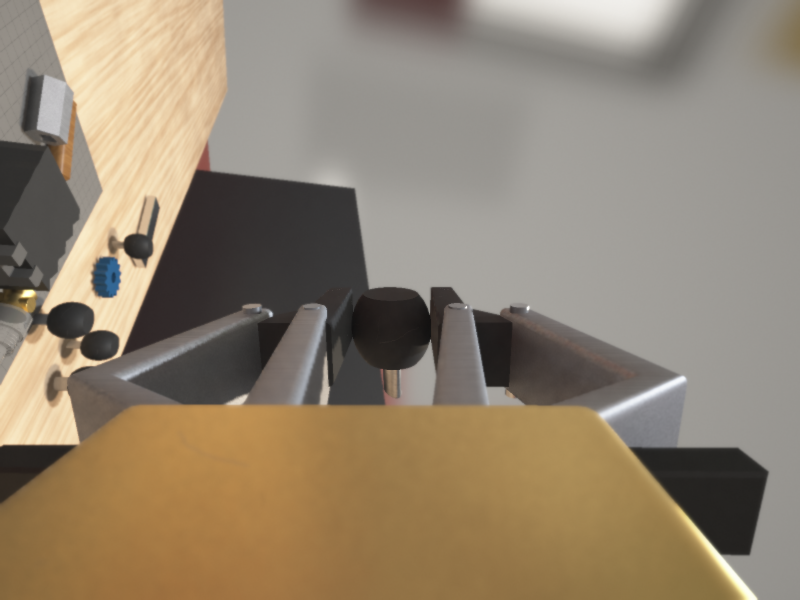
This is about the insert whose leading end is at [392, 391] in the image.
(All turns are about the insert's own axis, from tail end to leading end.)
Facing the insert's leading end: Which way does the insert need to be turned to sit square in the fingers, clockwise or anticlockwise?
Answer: Anticlockwise
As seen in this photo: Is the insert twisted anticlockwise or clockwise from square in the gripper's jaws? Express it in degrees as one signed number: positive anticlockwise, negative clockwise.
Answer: 24.3
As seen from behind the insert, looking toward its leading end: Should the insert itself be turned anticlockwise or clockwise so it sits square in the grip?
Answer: Clockwise
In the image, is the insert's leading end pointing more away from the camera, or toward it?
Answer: Away
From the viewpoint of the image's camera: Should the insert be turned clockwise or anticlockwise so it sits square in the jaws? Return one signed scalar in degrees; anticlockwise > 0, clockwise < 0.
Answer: -24.3
